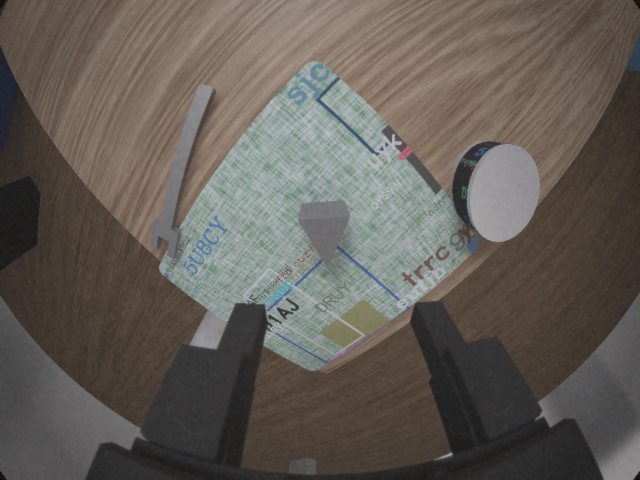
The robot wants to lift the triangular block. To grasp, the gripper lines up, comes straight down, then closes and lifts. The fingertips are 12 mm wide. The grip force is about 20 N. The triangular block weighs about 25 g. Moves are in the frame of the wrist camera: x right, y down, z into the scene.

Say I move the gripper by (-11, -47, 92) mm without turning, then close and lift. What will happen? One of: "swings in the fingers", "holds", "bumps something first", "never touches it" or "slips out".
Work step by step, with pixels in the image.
Open fingertips: (277, 222) and (359, 223)
Their height above the table: 10 mm
Way in: clear.
The fingers overlap it by 30 mm from their tips.
Width at the pads: 29 mm
Once gripped, the pads press on it about 25° from head-on.
Weight: about 25 g
Center of mass: (324, 225), 2 mm horizontally from the middle of where it's gripped
The pads can hold that.
Answer: holds
